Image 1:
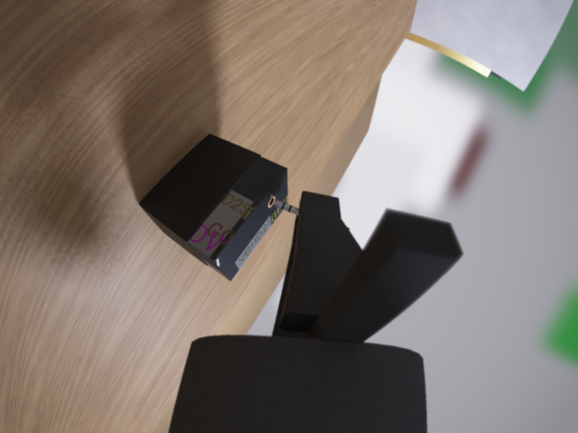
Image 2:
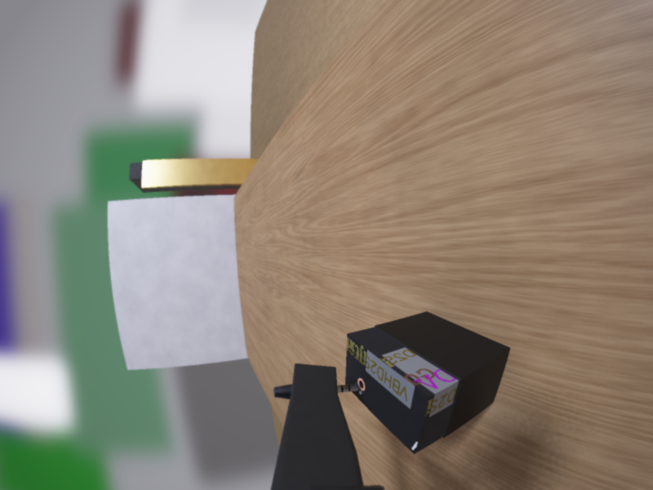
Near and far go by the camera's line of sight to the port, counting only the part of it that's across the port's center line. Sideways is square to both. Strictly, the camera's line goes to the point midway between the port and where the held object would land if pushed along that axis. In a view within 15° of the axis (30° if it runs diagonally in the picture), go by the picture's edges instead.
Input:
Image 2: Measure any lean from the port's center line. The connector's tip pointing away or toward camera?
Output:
toward

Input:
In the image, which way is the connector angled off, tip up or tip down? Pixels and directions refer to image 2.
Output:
Tip down
